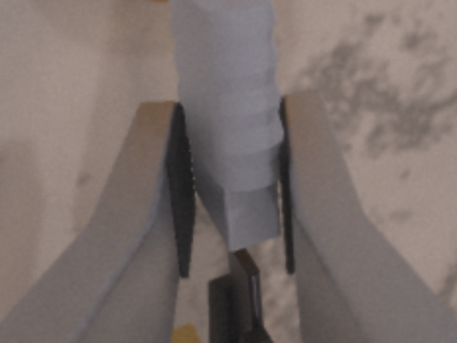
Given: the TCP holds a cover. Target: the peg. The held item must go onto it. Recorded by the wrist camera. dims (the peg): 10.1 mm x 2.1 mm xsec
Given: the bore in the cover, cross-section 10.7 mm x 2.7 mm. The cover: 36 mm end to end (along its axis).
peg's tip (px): (242, 254)
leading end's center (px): (235, 212)
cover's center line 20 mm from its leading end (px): (225, 92)
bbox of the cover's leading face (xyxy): [194, 176, 282, 254]
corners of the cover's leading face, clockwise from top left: (194, 190), (240, 176), (282, 236), (230, 254)
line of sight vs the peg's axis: 49°
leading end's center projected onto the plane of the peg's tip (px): (241, 271)
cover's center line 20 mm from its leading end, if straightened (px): (225, 92)
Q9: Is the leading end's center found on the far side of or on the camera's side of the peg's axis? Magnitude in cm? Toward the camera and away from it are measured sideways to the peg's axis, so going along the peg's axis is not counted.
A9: 0.36 cm to the camera's side
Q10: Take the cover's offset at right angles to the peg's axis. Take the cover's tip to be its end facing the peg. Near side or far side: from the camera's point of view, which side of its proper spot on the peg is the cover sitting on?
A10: Near side
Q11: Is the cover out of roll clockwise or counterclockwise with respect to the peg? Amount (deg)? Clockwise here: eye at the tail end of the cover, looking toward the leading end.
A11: 2° clockwise
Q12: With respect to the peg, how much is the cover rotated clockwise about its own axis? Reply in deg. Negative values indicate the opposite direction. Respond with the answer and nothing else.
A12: +2
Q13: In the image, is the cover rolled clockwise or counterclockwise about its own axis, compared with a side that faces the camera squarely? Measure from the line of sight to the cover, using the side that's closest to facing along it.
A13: counterclockwise
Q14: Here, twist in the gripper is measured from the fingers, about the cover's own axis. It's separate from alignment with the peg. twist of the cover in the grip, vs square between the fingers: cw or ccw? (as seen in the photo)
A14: ccw
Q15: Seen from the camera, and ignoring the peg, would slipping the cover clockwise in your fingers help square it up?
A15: Yes
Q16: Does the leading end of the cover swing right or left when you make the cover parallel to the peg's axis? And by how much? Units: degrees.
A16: 0°
